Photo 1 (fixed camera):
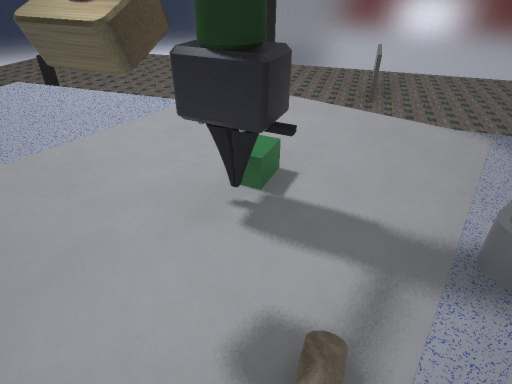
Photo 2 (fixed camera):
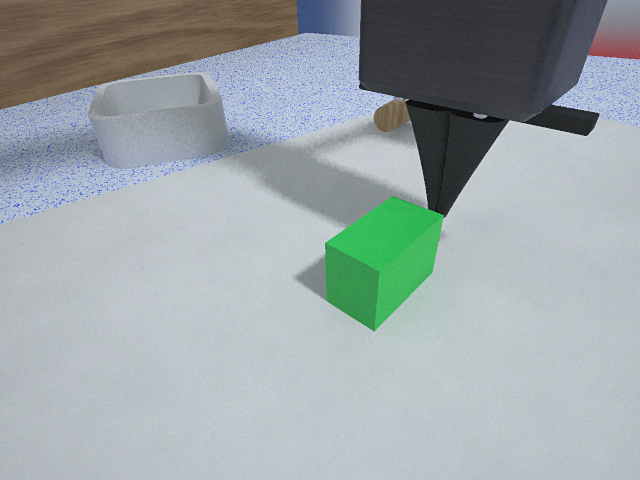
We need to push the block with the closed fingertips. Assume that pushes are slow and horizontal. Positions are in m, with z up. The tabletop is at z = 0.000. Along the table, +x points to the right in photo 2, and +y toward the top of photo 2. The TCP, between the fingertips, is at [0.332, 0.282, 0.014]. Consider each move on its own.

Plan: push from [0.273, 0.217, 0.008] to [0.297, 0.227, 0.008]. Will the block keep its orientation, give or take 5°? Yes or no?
No

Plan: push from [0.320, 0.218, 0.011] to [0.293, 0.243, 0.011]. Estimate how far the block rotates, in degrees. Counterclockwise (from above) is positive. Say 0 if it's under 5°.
-41

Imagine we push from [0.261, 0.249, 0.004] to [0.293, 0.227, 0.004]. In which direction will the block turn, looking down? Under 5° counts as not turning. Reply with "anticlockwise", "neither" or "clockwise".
anticlockwise

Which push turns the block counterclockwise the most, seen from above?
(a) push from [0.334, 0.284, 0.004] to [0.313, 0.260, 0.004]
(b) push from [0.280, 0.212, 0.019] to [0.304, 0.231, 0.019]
(b)

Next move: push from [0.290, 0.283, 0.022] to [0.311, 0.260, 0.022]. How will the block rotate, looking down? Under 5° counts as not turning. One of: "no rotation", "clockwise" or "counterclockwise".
clockwise

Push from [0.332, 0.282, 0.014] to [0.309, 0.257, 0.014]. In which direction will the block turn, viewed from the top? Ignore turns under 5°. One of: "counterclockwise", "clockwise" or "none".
none

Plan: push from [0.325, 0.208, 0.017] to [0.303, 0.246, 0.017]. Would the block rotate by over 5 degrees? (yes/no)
no

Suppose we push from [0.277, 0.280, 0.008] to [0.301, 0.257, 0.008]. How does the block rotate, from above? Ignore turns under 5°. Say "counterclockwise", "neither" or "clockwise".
clockwise

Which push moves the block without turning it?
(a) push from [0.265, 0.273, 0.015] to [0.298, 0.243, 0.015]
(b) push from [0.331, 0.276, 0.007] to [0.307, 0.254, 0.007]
(b)

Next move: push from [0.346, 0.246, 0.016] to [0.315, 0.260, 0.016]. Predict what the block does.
It slides, and turns counterclockwise by about 30° (seen from above).
